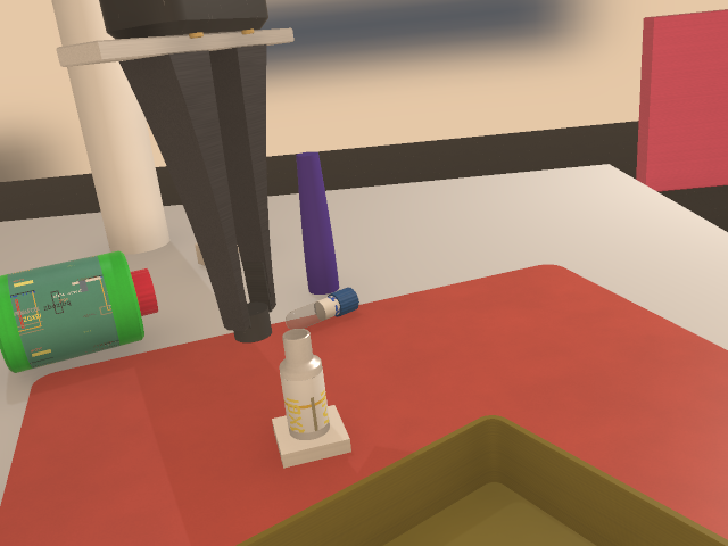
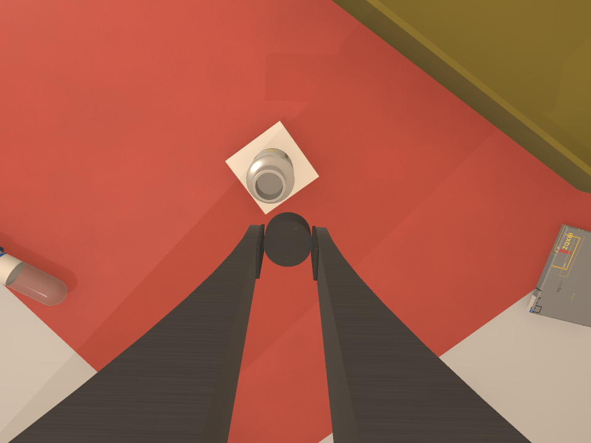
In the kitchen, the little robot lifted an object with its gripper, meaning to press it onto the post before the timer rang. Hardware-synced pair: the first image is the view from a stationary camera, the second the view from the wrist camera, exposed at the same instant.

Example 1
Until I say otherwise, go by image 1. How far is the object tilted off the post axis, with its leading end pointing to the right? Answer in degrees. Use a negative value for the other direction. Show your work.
Leading end at (253, 335)
10 mm back along its center line: (250, 314)
If it were straight, that would be at (250, 314)
The difference has a component of 0.1 px to the left
At about 2.34 px/mm, that's 0.1 / 2.34 = 0.0 mm
Its rear end leans asin(0.0 / 10) = 0° that way
So: 0
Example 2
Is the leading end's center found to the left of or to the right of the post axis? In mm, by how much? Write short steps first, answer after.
Leading end at (253, 335), post at (296, 334)
Gap along the axis ≈ 1.4 mm
Pushed straight on, it lands at (254, 338)
Its miss has a component of 42.0 px to the left
Scale that way ≈ 2.3 px/mm
Offset = 42.0 / 2.3 = 18.3 mm
So: Left, 18.3 mm
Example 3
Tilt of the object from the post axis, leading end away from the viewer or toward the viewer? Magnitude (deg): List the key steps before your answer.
If it were straight, the object would be seen about 66° from end-on
It's seen about 67° from end-on
Its rear end leans 67 - 66 = 1° away from the viewer, so its leading end points toward the viewer
So: Toward, 1 degree
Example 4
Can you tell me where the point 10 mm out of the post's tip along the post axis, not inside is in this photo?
(293, 313)
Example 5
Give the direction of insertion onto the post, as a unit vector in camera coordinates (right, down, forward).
[0.09, 0.93, 0.35]
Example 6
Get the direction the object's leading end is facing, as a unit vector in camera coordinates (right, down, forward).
[0.10, 0.94, 0.32]
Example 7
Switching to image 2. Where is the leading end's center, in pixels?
(288, 233)
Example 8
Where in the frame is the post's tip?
(269, 186)
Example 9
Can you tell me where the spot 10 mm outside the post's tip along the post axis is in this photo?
(268, 191)
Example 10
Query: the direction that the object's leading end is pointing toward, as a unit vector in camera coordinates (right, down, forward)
[-0.01, -0.26, 0.96]
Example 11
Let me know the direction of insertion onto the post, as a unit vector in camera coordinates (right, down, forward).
[-0.03, -0.25, 0.97]
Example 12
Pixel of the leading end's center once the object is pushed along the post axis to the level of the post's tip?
(288, 232)
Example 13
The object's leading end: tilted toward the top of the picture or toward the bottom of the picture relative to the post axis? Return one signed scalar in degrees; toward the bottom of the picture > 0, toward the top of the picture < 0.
-1
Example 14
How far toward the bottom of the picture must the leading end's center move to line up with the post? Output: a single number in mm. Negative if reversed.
-17.3
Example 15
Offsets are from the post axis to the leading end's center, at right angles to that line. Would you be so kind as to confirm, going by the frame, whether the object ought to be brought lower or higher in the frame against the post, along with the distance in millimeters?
Higher, 17.3 mm
